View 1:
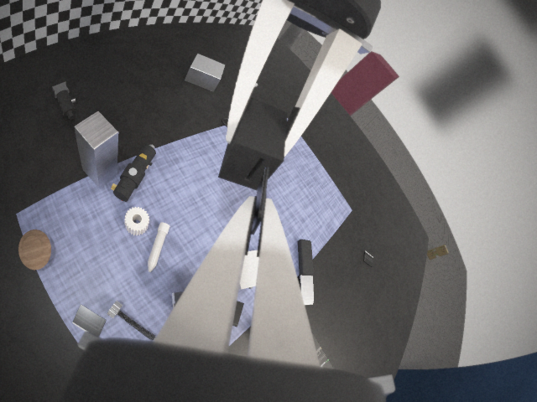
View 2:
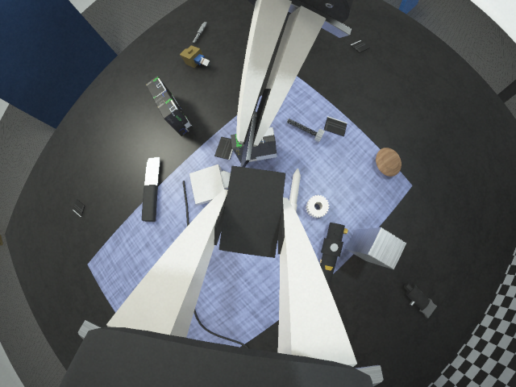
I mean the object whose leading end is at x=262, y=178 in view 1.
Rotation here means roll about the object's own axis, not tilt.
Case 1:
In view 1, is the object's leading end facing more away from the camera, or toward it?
away
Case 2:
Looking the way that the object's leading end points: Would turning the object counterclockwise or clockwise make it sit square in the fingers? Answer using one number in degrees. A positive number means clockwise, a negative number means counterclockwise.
-8
